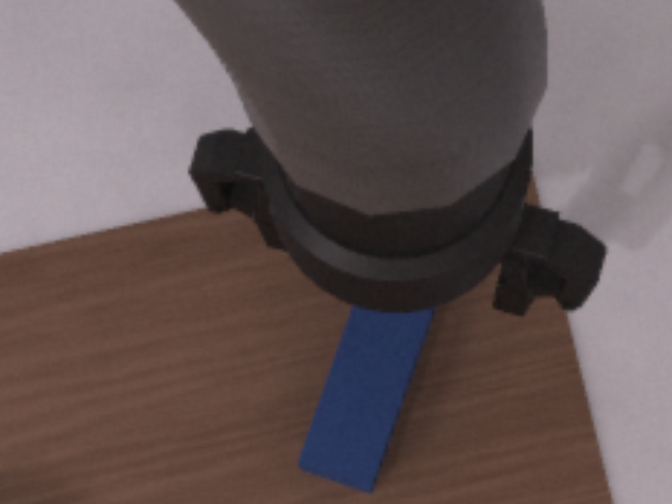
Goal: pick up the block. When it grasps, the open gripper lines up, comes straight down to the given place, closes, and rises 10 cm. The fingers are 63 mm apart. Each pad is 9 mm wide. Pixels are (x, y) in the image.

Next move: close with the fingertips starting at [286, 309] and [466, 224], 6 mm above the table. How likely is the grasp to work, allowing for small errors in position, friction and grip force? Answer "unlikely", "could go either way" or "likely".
unlikely
